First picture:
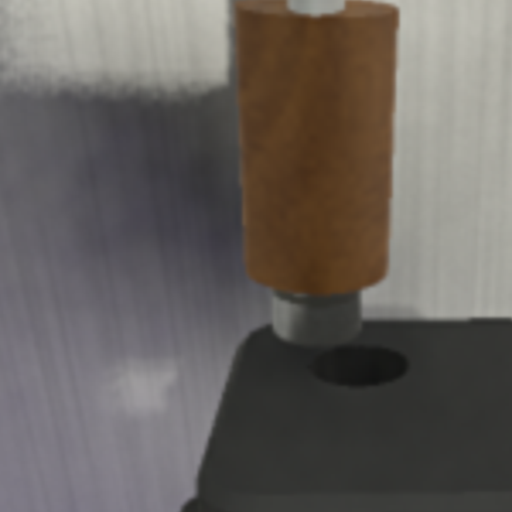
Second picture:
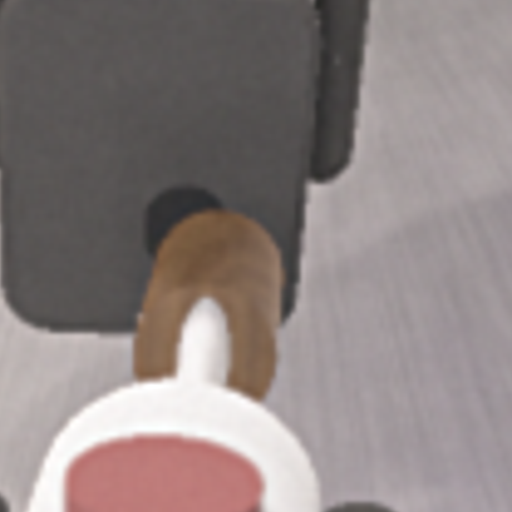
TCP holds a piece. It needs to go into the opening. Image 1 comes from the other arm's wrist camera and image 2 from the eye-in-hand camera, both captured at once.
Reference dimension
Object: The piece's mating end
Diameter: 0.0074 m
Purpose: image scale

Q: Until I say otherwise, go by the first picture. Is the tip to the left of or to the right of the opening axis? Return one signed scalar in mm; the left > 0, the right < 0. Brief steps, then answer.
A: Tip at (317, 330), opening at (359, 365)
Gap along the axis ≈ 2.5 mm
Pushed straight in, it lands at (318, 357)
Its miss has a component of 40.6 px to the left
Scale that way ≈ 11.84 px/mm
Offset = 40.6 / 11.84 = 3.4 mm
Answer: 3.4

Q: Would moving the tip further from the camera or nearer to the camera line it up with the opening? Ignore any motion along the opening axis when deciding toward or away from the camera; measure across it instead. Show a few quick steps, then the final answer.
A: The first picture: tip at (317, 330), opening at (359, 365)
The second picture: tip at (221, 257), opening at (185, 229)
Let g be the gap along the axis, d the offset away from the first picture's camera, and s the offset to the right in the first picture
s ≈ -3.4 mm
In the first picture it looks 3.0 mm out along the axis: 0.91 g + 0.41 d + 0.01 s = 3.0
In the second picture it looks 2.3 mm out along the axis: 0.31 g + 0.95 d + 0.09 s = 2.3
Solving: g = 2.5 mm, d = 1.9 mm
Answer: Nearer

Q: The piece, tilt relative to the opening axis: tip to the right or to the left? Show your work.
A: Tip at (317, 330)
20 mm back along its center line: (316, 68)
If it were straight, that would be at (303, 68)
The difference has a component of 13.5 px to the right
At about 13.82 px/mm, that's 13.5 / 13.82 = 1.0 mm
Its tail end leans asin(1.0 / 20) = 3° that way, so its tip points to the left
Answer: Left
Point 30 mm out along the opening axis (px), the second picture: (173, 356)
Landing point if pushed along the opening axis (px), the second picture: (221, 249)

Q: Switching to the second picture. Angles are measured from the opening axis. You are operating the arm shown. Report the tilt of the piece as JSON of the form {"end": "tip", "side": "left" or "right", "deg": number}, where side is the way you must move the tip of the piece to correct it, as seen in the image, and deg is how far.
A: {"end": "tip", "side": "left", "deg": 3}

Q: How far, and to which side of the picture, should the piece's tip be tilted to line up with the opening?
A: 3° to the left
